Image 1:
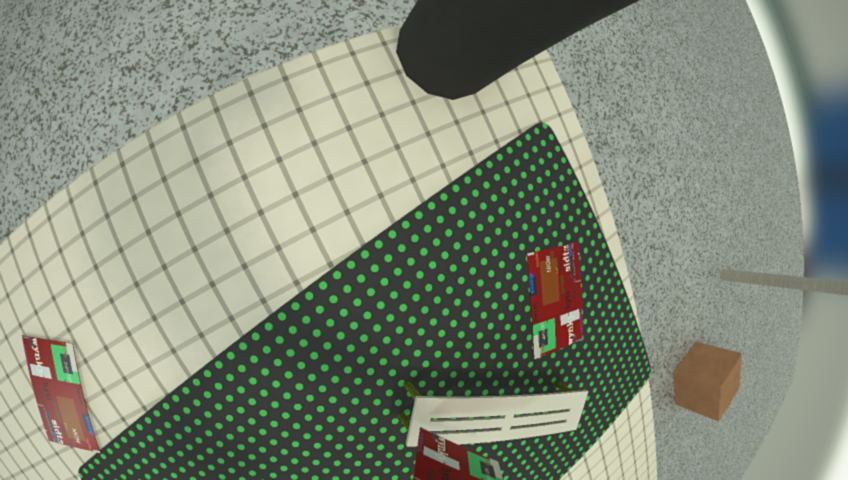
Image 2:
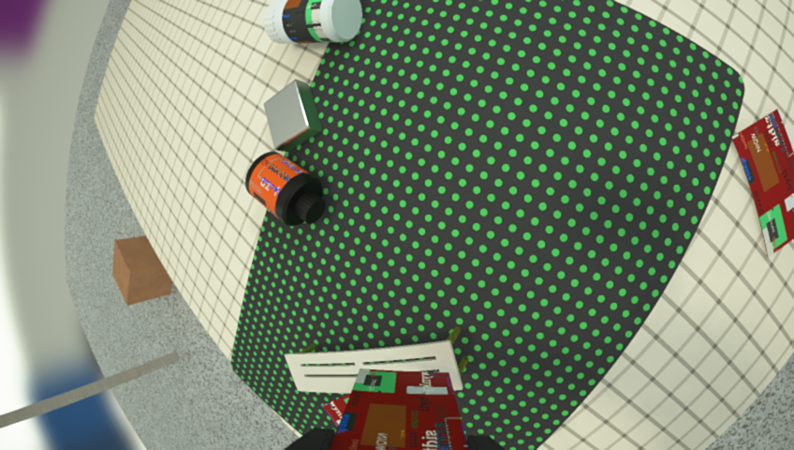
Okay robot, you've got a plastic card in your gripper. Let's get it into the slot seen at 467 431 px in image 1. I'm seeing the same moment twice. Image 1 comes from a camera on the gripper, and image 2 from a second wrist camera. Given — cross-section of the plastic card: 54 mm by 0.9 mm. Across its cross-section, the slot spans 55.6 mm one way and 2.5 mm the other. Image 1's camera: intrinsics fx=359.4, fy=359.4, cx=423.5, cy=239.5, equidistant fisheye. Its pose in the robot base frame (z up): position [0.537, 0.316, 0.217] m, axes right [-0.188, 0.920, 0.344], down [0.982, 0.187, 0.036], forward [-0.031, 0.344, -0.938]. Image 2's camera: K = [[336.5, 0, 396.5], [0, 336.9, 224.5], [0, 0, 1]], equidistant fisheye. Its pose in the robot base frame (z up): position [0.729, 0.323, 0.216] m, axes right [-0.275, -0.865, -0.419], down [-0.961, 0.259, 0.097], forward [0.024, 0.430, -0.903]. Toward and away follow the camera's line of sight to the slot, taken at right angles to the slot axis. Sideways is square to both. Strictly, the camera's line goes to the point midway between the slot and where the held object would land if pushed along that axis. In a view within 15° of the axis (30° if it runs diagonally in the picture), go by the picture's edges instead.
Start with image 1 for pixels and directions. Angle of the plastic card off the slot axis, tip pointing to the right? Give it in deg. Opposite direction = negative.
+16

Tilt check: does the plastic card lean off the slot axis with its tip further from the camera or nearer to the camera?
Further

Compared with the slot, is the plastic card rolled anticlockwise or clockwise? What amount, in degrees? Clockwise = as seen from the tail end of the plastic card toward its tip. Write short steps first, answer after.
Across its tip, its midline runs from (422, 428) to (495, 461)
Matched to the slot, that would run from (417, 438) to (501, 451)
So it's rolled about 18° clockwise
Final answer: Clockwise, 18 degrees

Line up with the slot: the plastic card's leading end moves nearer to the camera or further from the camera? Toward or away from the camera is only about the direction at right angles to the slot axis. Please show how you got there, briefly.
Image 1: tip at (459, 445), slot at (467, 431)
Image 2: tip at (404, 371), slot at (397, 361)
Let g be the gap along the axis, d the offset away from image 1's camera, and s the offset to the right in image 1
s ≈ -9.4 mm
In image 1 it looks 4.0 mm out along the axis: 0.67 g + 0.74 d + 0.02 s = 4.0
In image 2 it looks 7.4 mm across the axis (right is positive): -0.98 d + 0.18 s = 7.4
Solving: g = 16.5 mm, d = -9.3 mm
Final answer: Further
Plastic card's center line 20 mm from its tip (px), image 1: (461, 463)
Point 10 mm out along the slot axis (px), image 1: (474, 438)
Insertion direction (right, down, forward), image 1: [-0.34, -0.04, 0.94]
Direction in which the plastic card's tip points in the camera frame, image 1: [0.05, 0.05, 1.00]
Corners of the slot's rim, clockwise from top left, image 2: (362, 362), (435, 356), (435, 359), (363, 365)
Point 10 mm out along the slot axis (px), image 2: (390, 368)
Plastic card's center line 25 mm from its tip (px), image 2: (403, 390)
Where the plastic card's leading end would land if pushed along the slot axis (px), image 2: (414, 359)
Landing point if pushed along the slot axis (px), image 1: (448, 432)
